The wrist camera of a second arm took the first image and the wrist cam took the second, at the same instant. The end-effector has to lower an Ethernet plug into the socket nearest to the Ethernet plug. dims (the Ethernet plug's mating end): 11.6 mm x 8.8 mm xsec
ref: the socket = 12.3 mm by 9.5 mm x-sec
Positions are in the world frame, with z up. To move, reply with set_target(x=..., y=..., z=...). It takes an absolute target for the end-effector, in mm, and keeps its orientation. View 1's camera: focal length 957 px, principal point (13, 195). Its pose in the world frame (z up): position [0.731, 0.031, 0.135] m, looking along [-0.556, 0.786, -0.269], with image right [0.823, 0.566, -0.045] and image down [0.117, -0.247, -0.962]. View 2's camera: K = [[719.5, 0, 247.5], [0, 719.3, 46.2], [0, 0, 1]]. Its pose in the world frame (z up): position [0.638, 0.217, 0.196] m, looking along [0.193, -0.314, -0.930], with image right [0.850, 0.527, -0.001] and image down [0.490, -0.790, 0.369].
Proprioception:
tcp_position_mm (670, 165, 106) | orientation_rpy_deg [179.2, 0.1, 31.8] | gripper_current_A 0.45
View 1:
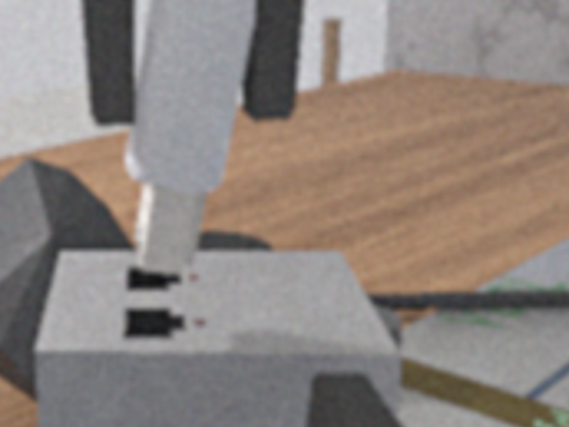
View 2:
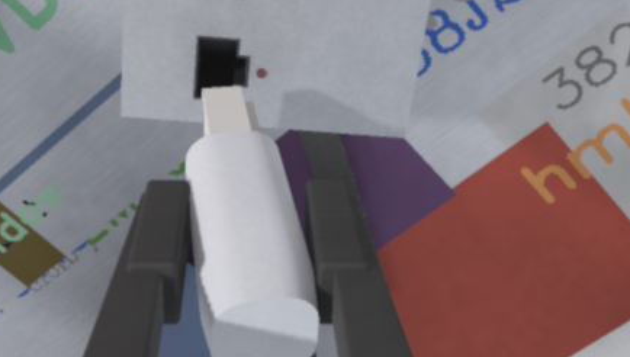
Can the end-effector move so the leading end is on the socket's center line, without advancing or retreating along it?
set_target(x=667, y=167, z=106)
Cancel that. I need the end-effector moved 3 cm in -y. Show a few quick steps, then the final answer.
Now at (670, 165, 106)
Move by (0, -30, 0)
x: 670 + 0 = 670
y: 165 - 30 = 135
z: 106 + 0 = 106
Answer: set_target(x=670, y=135, z=106)
